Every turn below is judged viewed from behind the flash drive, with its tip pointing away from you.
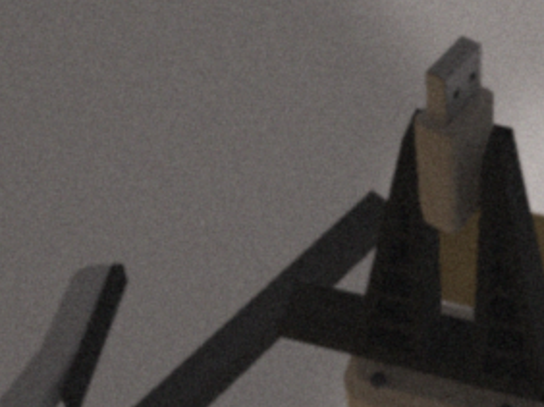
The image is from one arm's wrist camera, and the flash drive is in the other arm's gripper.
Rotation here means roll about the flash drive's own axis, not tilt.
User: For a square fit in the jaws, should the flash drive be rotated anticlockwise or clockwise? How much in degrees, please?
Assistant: Clockwise, 18 deg
